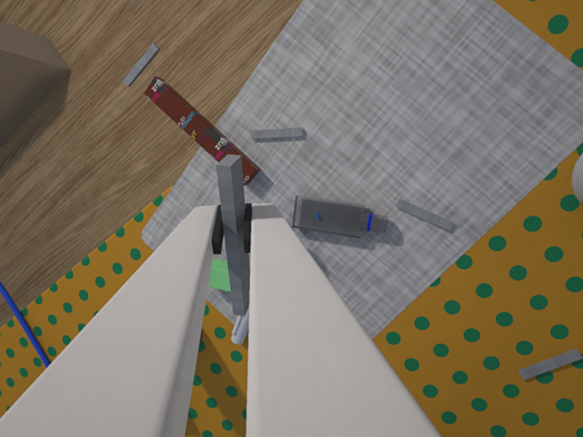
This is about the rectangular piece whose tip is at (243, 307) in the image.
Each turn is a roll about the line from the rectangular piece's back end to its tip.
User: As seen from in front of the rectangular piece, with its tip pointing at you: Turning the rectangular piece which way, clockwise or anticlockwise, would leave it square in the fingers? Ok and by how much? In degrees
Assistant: 18° clockwise
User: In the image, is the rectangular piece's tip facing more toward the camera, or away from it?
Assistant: Away
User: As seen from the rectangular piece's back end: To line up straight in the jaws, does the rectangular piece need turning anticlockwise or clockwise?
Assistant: Anticlockwise
